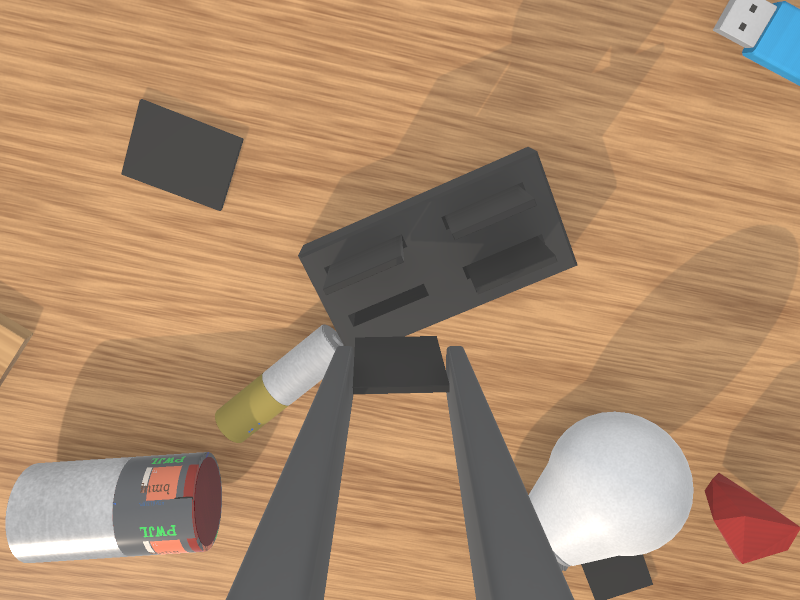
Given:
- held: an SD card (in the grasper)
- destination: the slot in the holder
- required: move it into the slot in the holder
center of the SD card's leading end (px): (396, 339)
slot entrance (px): (388, 305)
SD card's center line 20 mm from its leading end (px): (399, 369)
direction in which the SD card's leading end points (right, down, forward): [-0.05, -0.33, 0.94]
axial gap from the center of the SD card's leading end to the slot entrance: 15.8 mm
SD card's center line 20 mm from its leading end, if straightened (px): (397, 369)
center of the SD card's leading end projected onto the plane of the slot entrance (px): (395, 320)
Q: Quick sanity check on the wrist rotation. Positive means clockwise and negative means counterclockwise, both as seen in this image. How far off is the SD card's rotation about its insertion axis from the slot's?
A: 24°
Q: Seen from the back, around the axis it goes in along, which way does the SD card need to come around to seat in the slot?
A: Counterclockwise
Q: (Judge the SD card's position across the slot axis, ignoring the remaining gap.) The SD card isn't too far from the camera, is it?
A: Yes, it is.
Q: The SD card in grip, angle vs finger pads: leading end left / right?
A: left
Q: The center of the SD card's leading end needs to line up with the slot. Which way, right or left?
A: left
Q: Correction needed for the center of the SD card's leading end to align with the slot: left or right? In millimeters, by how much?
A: 2.2 mm left
